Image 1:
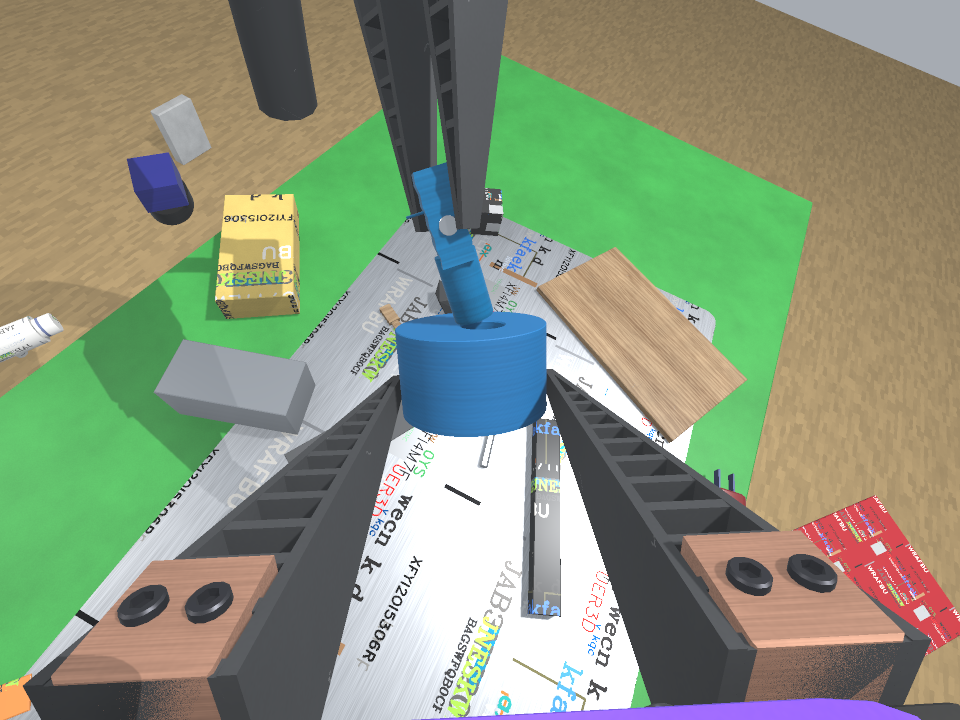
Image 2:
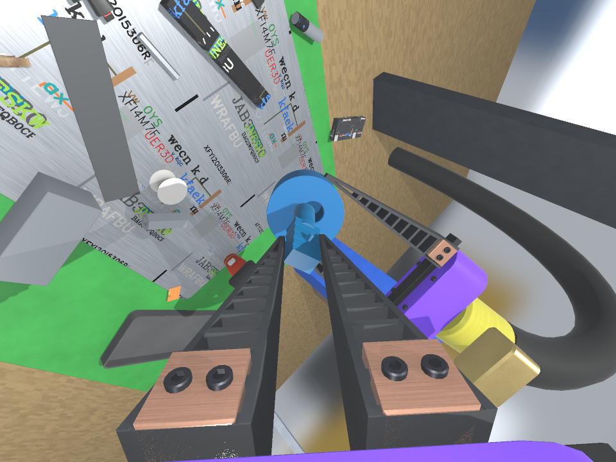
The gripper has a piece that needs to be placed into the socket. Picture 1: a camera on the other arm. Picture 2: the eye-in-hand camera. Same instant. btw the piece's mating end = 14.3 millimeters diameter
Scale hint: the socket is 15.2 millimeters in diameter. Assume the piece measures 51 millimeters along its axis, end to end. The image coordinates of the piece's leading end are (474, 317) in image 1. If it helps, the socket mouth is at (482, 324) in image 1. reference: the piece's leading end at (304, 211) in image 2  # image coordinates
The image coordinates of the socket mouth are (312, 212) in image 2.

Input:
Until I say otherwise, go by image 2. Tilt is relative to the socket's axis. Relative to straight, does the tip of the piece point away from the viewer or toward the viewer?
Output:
toward
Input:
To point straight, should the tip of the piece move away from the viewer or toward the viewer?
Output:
away
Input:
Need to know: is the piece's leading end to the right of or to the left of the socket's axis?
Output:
Left
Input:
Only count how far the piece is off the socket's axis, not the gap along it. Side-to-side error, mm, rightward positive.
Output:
-5 mm
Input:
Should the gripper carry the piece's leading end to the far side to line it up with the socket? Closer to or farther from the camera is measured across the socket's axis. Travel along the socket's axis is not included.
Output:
Yes
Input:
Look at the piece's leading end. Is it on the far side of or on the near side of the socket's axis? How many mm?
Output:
2 mm to the near side
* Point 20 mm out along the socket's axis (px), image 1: (480, 266)
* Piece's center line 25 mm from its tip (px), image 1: (453, 248)
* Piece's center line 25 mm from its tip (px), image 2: (303, 233)
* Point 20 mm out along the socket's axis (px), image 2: (314, 221)
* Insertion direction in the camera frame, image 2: [-0.03, -0.33, 0.94]
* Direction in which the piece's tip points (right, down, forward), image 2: [0.02, -0.57, 0.82]
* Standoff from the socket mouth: 2 mm
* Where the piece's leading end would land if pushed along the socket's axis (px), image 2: (304, 211)
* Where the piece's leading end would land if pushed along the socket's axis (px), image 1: (474, 322)
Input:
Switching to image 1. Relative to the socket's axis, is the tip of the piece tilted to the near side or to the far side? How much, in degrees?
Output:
8 degrees to the far side
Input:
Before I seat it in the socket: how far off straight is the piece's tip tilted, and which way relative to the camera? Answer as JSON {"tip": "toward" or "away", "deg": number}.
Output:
{"tip": "away", "deg": 8}
